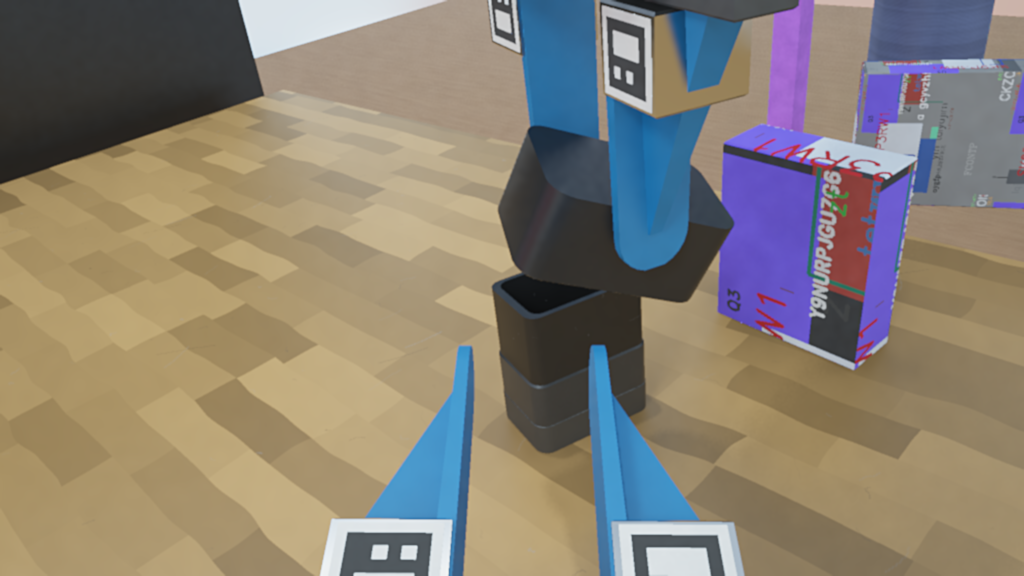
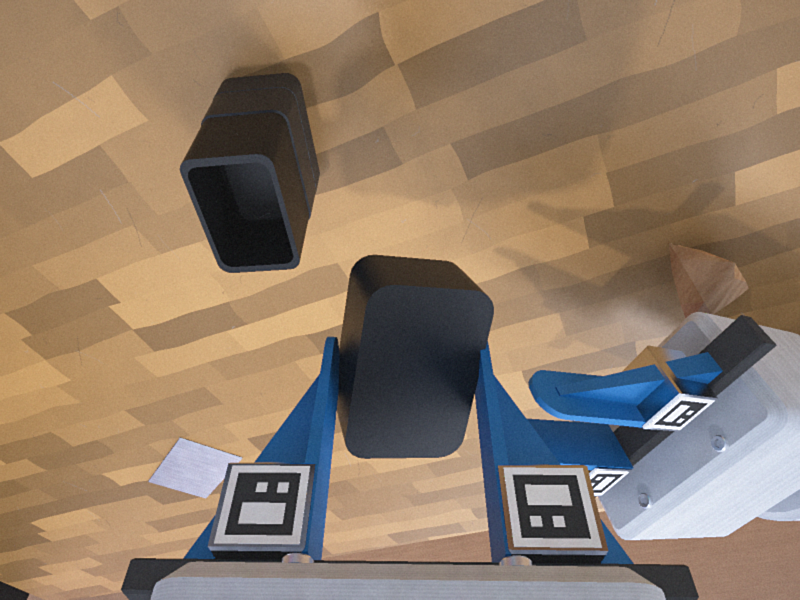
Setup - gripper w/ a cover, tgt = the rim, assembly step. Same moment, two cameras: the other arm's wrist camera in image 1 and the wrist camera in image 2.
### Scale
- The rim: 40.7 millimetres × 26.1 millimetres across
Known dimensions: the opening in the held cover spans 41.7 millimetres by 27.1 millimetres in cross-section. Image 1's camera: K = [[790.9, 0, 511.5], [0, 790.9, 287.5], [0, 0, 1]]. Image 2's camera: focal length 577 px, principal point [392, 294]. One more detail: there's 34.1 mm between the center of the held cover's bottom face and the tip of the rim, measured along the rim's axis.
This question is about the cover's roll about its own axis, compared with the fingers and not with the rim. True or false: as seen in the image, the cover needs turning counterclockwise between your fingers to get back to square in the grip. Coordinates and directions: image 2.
True
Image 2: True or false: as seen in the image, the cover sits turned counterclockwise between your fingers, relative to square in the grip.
False
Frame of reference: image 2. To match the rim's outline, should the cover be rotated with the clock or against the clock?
against
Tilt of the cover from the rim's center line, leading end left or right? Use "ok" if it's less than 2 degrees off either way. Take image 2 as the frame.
left
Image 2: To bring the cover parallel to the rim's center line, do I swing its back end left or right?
left
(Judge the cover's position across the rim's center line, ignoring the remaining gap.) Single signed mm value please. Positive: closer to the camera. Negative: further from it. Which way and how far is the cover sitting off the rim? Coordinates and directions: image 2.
-2.8
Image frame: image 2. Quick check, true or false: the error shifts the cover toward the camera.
False
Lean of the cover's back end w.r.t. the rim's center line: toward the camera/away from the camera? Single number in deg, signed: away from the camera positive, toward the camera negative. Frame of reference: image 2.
-24
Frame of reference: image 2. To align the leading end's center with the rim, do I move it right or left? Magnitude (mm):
46.6 mm left
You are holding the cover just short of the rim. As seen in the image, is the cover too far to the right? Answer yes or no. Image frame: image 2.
Yes
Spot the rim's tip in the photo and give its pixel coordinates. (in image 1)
[565, 280]
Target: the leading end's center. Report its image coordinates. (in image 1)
[593, 252]
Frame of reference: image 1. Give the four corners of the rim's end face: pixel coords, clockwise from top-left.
[487, 284], [597, 244], [646, 276], [529, 322]
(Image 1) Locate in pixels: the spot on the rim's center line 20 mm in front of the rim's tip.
[561, 221]
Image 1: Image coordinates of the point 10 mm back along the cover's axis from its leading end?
[610, 216]
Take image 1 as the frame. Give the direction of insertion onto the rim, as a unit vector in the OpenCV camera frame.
[0.10, 0.85, 0.51]
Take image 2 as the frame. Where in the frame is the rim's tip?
[243, 218]
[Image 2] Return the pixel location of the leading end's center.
[396, 337]
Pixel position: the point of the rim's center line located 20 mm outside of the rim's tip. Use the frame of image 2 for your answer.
[228, 263]
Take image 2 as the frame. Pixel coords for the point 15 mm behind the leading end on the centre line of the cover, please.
[411, 365]
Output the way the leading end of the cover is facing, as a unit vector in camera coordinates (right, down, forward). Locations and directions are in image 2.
[-0.23, -0.37, 0.90]
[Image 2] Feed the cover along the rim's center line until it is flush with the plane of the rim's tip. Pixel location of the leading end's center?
[398, 254]
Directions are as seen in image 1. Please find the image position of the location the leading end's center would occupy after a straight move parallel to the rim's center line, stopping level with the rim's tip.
[600, 370]
